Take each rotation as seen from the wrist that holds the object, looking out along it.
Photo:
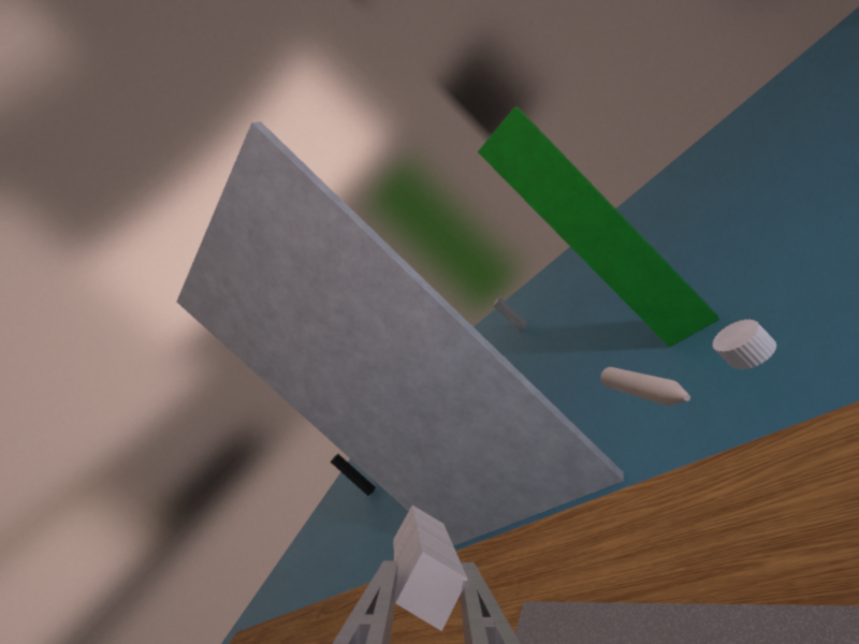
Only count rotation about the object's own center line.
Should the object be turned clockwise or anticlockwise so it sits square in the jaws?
anticlockwise
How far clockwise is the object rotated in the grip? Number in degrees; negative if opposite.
29
